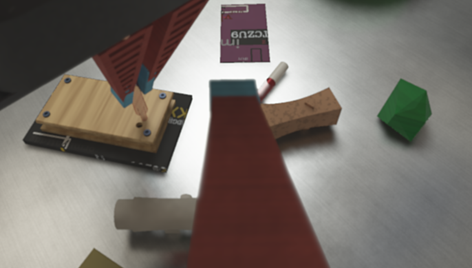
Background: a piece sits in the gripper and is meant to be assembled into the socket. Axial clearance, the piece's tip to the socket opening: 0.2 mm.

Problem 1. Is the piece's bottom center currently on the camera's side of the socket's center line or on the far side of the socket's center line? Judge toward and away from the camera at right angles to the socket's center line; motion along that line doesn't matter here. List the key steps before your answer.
Bottom at (144, 118), socket at (139, 125)
Gap along the axis ≈ 0.2 mm
Pushed straight in, it lands at (144, 119)
Its miss has a component of 4.1 px away from the camera
Scale that way ≈ 1.27 px/mm
Offset = 4.1 / 1.27 = 3.2 mm
So: far side

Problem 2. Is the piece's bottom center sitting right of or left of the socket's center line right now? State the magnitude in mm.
right, 4.3 mm

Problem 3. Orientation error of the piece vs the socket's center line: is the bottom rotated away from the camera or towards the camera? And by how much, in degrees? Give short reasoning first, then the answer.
If it were straight, the piece would be seen about 39° from end-on
It's seen about 38° from end-on
Its rear end leans 39 - 38 = 1° towards the camera, so its bottom points away from the camera
So: away, 1 degree

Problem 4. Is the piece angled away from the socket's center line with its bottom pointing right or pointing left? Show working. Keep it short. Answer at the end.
Bottom at (144, 118)
20 mm back along its center line: (137, 98)
If it were straight, that would be at (138, 98)
The difference has a component of 1.5 px left
At about 1.75 px/mm, that's 1.5 / 1.75 = 0.9 mm
Its rear end leans asin(0.9 / 20) = 3° that way, so its bottom points right
So: right
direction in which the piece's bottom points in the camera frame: [0.09, 0.59, 0.80]
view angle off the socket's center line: 38 degrees
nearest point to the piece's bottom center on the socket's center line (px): (139, 124)
